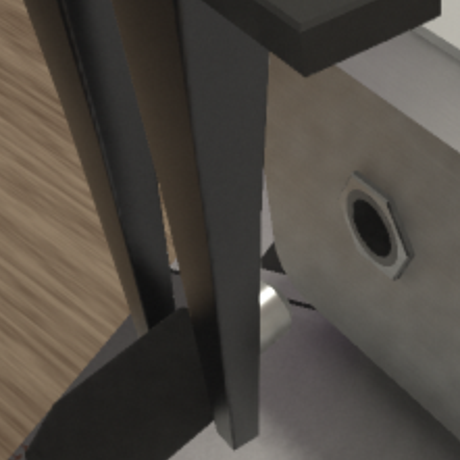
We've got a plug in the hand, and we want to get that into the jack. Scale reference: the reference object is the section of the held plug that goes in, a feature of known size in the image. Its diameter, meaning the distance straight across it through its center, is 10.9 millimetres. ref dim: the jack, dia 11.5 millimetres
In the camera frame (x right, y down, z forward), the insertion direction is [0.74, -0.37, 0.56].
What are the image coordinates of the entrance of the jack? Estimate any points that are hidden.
(371, 228)

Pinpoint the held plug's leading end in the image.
(275, 299)

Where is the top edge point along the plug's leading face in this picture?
(262, 281)

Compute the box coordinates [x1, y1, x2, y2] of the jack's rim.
[352, 199, 391, 257]

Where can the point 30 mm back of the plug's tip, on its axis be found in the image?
(130, 417)

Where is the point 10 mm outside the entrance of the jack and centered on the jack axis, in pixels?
(324, 253)

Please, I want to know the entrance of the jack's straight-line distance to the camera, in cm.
24.4 cm

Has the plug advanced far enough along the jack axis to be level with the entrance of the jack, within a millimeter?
no

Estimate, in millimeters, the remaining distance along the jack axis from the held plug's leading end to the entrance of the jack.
22.6 mm

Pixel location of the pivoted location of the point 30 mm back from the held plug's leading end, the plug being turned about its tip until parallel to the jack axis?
(110, 391)

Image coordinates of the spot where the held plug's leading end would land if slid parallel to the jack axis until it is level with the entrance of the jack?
(384, 238)

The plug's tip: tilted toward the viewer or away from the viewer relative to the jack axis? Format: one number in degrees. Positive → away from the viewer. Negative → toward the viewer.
3.5

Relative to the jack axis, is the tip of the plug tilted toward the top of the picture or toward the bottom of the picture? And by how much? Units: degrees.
up, 9.2°

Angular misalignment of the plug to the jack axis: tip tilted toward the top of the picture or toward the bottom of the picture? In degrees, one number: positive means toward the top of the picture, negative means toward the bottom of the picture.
9.2

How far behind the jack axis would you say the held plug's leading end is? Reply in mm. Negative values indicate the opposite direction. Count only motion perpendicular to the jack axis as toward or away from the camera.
-2.7

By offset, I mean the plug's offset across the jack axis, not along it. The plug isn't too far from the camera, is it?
No, it isn't.
